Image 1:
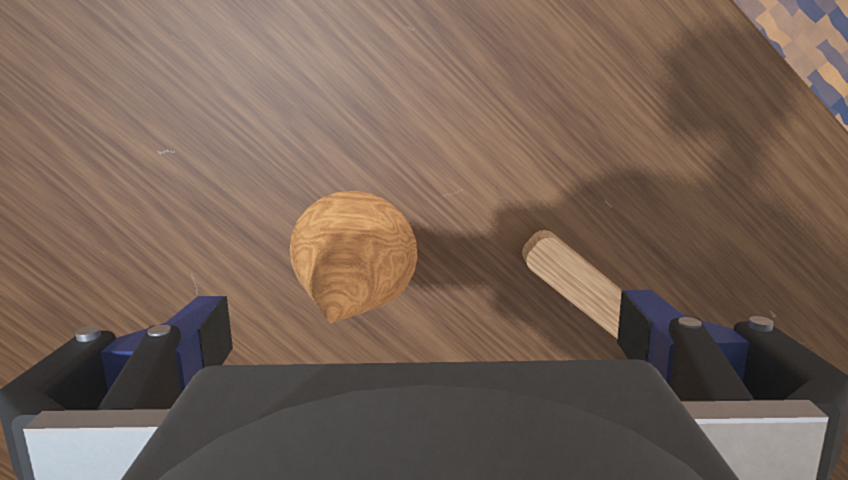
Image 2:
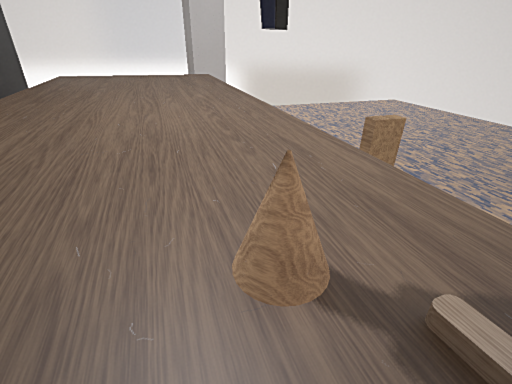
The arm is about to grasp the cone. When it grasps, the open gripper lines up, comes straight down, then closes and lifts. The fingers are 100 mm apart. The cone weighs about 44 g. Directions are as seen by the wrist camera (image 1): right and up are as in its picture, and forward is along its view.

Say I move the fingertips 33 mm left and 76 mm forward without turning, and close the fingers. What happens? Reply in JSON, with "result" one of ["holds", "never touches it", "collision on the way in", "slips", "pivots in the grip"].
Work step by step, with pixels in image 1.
Open fingertips: [206, 296] and [468, 293]
Their height above the table: 56 mm
Way in: clear.
The fingers overlap it by 19 mm from their tips.
Width at the pads: 16 mm
Once gripped, the pads press on it about 20° from head-on.
Weight: about 44 g
Center of mass: [348, 267], 1 mm horizontally from the middle of where it's gripped
The pads can hold that.
Answer: {"result": "holds"}

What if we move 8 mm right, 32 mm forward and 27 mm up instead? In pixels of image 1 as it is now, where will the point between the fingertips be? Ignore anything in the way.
[451, 219]

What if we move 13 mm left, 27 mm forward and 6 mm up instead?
[382, 287]

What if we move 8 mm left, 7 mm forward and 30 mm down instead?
[394, 427]

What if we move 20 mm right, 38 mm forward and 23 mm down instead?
[485, 376]

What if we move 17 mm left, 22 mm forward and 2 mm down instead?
[367, 315]

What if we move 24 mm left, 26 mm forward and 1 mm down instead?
[345, 312]

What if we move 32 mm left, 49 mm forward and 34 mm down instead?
[330, 400]

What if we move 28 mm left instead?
[316, 319]
